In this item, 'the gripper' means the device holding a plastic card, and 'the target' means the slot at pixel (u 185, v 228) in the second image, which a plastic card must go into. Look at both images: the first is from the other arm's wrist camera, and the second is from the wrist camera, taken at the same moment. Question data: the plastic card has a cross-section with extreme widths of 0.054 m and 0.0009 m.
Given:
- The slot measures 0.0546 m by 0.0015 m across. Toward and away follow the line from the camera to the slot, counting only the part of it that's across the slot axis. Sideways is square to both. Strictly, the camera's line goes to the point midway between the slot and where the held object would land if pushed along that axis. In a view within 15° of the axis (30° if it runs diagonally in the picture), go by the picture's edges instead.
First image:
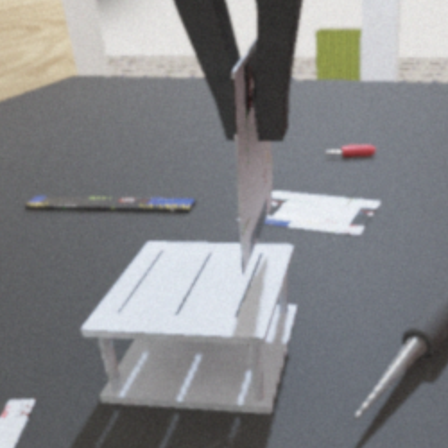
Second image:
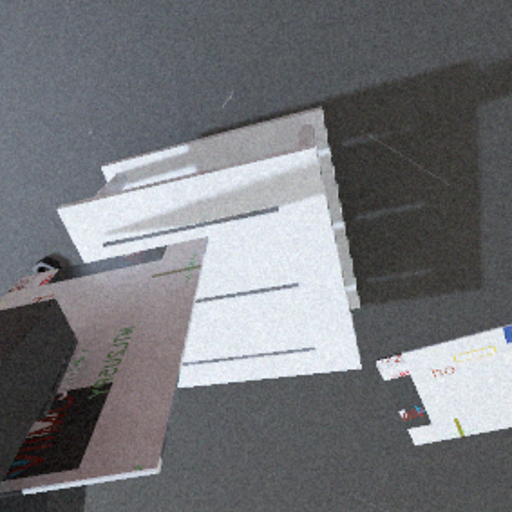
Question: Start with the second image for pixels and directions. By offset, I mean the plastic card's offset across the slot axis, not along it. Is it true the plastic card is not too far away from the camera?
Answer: No

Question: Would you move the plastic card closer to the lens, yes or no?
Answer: Yes

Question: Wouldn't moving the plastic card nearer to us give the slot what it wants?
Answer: Yes

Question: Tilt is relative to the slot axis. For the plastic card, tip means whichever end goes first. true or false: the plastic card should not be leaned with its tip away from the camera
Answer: true

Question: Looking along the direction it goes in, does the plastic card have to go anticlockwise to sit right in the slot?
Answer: Yes

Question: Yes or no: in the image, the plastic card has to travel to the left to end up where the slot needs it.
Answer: No

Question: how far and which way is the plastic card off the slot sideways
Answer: 12 mm left

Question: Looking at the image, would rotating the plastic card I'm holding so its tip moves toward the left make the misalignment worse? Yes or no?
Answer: Yes
